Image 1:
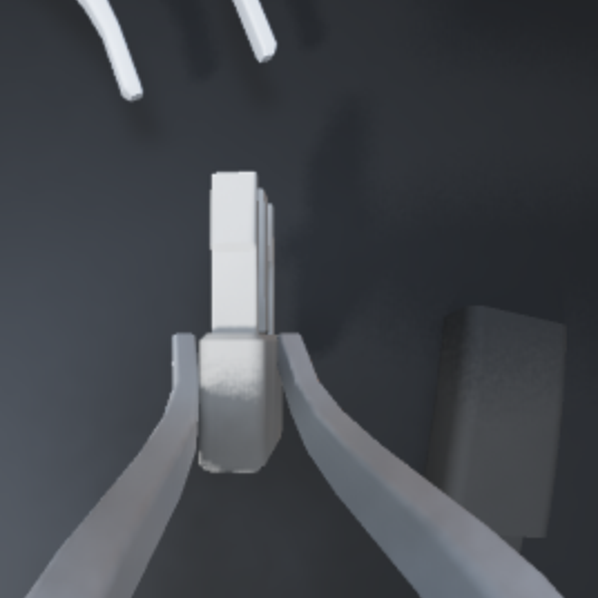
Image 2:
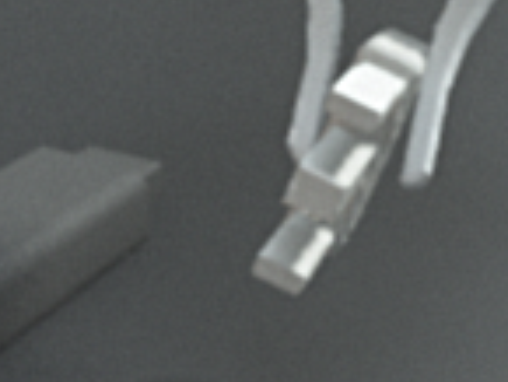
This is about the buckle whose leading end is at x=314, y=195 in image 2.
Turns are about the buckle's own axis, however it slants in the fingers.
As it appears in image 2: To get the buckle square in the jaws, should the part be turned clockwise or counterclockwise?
Counterclockwise
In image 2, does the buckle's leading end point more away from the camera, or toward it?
Toward
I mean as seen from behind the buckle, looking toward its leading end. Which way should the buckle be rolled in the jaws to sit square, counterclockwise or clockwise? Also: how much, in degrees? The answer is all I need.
Clockwise, 15°
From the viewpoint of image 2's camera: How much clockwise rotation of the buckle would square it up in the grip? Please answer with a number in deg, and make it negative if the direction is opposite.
-15
